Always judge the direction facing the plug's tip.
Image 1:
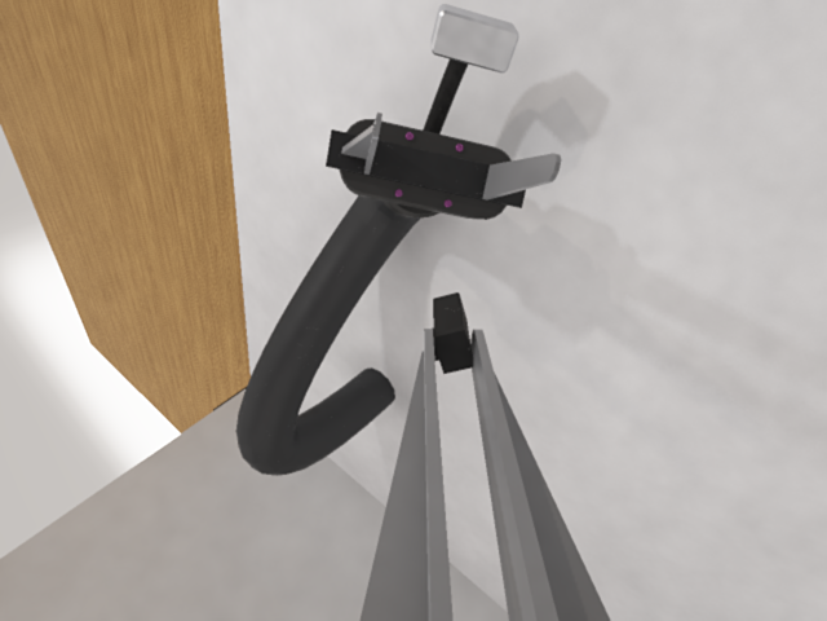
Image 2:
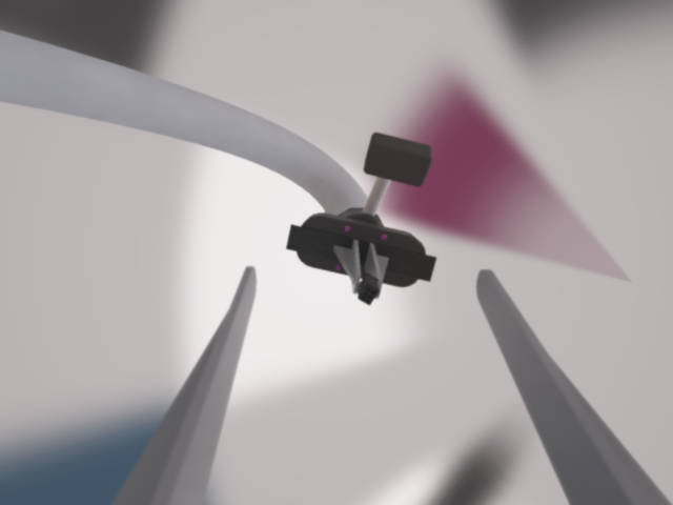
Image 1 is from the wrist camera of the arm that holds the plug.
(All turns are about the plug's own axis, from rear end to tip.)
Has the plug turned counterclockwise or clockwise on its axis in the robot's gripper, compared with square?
Clockwise
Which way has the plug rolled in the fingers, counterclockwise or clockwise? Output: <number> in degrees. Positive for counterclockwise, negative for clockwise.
-18
